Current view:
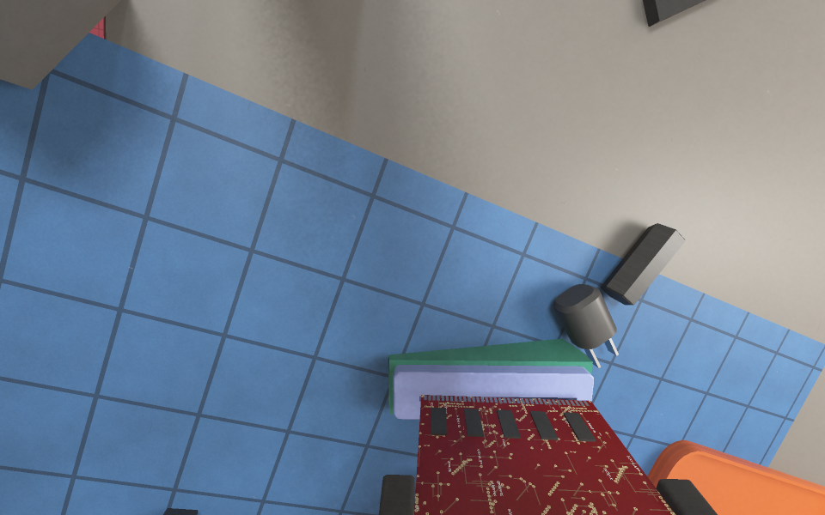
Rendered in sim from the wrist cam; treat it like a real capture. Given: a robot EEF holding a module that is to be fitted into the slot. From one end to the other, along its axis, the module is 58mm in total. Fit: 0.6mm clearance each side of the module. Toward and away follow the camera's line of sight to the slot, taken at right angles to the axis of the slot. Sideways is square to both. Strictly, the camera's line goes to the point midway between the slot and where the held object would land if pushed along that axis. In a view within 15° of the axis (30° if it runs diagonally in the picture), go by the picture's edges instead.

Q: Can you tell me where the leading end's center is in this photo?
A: (504, 398)

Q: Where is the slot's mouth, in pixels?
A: (497, 399)

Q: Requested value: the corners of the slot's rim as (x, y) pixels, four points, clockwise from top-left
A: (420, 396), (576, 397), (575, 402), (420, 401)

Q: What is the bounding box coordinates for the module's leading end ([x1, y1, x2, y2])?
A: [424, 394, 586, 403]

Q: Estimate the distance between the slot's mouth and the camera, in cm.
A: 17.8 cm

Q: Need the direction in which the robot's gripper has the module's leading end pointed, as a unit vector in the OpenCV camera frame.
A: [0.06, -0.21, 0.98]

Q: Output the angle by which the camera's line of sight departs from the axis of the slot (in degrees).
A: 37°

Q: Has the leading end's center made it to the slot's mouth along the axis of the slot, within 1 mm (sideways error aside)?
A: no

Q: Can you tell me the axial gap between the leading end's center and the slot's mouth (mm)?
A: 11 mm

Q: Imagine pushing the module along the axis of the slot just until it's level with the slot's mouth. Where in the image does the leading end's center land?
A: (499, 385)

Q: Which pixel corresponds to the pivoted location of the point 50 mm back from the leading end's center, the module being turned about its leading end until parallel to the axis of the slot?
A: (546, 501)

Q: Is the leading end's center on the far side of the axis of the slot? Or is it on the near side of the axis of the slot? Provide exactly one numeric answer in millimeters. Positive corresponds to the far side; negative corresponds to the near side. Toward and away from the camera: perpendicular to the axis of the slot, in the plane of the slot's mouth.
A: -7

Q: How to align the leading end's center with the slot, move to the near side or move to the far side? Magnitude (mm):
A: far side, 7 mm

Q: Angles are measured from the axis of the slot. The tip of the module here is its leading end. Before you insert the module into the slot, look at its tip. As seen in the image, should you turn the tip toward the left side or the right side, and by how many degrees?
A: The left side, 3 degrees

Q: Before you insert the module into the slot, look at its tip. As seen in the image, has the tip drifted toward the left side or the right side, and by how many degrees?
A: The right side, 3 degrees
